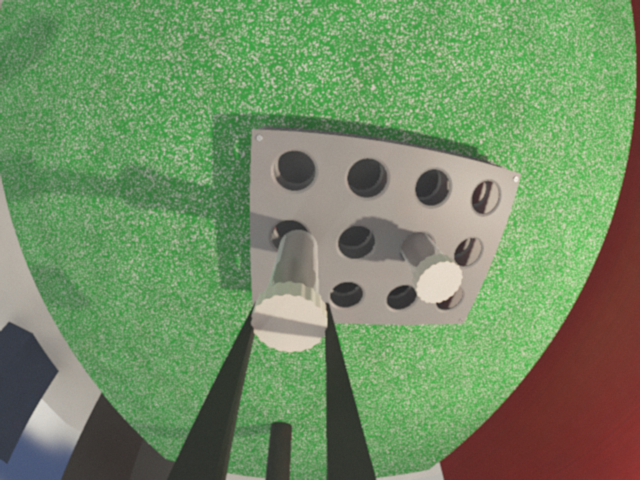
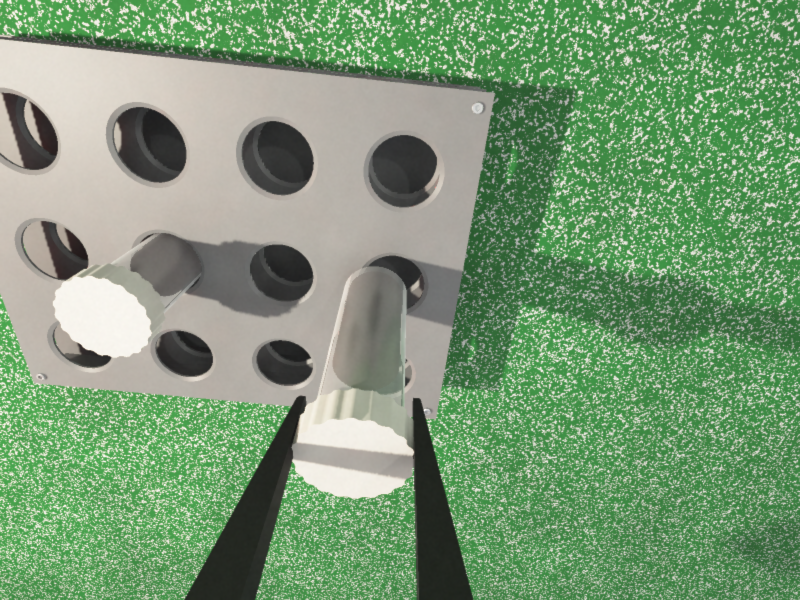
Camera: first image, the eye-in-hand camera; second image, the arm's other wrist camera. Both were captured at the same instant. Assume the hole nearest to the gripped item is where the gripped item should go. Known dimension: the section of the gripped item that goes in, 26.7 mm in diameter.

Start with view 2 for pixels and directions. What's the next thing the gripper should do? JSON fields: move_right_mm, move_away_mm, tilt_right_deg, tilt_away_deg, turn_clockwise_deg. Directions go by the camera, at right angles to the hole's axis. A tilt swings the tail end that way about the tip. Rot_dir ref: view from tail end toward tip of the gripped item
{"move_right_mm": 7.1, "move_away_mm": 1.1, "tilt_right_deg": -1, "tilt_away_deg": -4, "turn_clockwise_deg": 0}
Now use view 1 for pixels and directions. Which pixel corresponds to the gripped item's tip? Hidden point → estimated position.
(298, 247)
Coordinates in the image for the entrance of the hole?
(289, 238)
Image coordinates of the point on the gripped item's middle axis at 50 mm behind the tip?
(293, 284)
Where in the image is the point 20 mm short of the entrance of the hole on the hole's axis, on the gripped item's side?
(287, 251)
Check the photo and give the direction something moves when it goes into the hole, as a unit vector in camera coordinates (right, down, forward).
[-0.01, -0.46, 0.89]
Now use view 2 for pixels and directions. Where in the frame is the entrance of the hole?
(392, 285)
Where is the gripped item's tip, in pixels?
(375, 292)
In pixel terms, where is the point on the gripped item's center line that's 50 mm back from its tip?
(365, 371)
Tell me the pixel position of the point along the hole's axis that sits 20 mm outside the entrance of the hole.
(390, 307)
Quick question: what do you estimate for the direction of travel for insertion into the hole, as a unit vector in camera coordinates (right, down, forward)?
[0.02, -0.48, 0.88]
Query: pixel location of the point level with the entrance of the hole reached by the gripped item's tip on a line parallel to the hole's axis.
(377, 281)
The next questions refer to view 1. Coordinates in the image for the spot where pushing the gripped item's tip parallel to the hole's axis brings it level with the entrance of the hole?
(299, 240)
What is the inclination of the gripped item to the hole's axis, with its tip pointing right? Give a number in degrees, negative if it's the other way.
+1
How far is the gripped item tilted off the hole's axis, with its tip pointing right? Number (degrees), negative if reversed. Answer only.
+1
